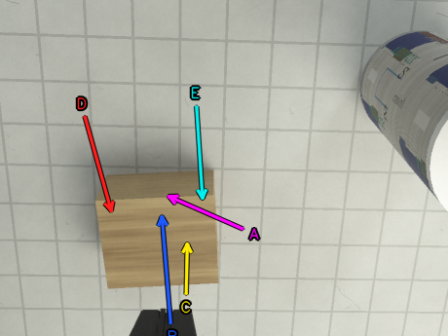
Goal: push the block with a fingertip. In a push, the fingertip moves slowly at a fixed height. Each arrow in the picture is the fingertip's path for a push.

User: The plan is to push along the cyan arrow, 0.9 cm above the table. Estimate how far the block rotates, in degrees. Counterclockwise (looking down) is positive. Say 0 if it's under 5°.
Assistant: -19

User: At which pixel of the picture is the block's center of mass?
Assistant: (161, 228)

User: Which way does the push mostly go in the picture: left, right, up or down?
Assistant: down

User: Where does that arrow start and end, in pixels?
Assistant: From (196, 106) to (202, 198)
